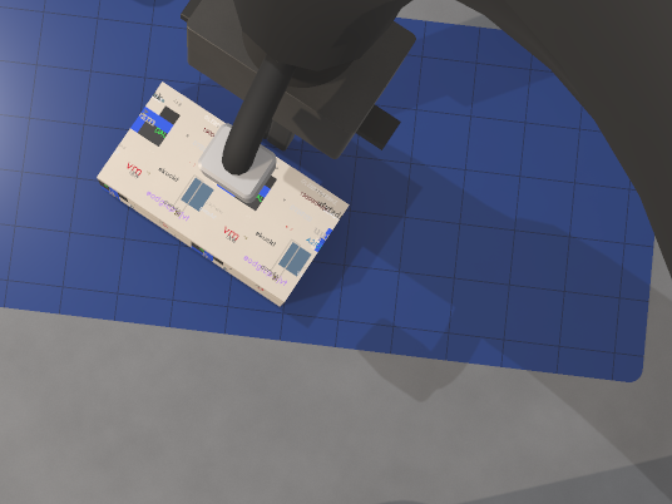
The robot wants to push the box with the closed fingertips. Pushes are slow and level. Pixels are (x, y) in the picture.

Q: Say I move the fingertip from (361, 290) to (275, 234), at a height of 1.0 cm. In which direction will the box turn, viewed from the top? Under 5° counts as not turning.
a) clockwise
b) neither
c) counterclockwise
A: b
